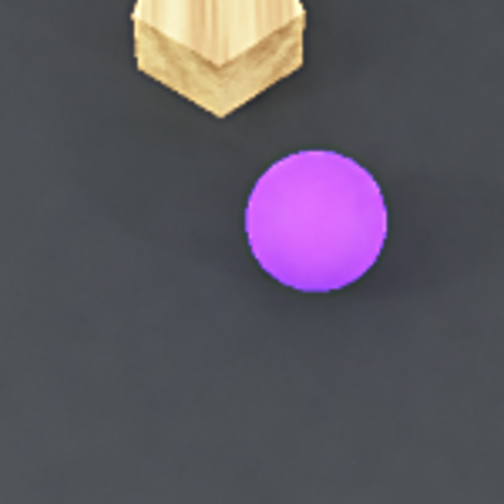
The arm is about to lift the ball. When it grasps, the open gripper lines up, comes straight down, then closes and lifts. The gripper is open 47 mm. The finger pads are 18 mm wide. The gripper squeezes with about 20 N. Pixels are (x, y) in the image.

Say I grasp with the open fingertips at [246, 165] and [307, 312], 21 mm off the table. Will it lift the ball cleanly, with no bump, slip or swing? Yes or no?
Yes
